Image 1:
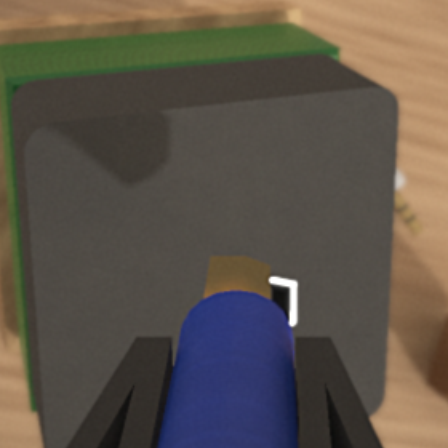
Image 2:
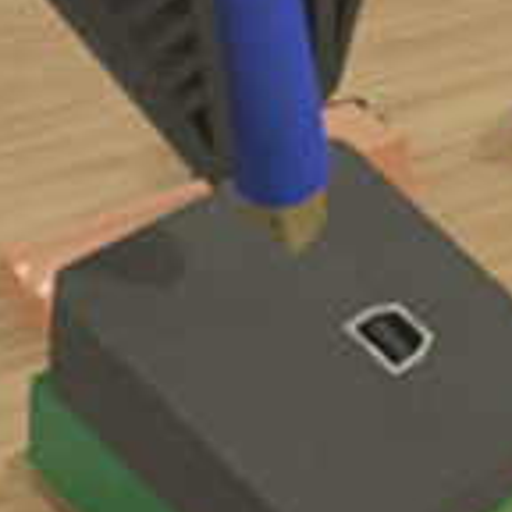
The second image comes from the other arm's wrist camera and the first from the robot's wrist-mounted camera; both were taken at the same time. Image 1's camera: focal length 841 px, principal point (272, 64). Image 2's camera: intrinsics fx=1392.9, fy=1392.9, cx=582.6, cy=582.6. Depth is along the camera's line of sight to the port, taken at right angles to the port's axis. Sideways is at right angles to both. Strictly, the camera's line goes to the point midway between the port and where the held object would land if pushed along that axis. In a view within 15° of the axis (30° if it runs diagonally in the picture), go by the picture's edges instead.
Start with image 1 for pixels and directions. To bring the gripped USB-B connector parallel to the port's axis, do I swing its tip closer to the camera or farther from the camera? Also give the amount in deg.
closer, 13 deg

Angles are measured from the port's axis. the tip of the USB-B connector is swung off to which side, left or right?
right

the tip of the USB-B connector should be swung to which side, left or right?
left

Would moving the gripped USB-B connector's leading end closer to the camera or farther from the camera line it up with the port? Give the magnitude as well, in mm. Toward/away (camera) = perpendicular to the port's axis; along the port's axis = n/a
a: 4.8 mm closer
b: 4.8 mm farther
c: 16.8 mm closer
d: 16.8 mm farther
d

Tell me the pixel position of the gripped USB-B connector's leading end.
(240, 285)

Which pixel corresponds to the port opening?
(266, 308)

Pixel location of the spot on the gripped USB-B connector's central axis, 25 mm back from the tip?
(231, 413)

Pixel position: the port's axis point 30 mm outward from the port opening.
(359, 440)

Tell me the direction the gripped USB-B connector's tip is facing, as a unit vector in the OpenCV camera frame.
[0.00, -0.22, 0.97]

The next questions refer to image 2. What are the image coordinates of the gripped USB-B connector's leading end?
(292, 218)

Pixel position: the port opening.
(392, 335)

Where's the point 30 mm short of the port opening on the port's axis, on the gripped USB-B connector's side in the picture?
(449, 181)

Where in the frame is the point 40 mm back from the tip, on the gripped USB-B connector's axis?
(239, 7)

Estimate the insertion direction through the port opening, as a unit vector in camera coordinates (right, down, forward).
[-0.34, 0.48, 0.81]

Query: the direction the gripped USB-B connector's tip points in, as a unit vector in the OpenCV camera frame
[-0.07, 0.27, 0.96]

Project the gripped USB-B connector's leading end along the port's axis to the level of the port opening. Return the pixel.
(272, 296)

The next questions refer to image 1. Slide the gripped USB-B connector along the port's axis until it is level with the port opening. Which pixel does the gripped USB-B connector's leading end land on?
(204, 232)
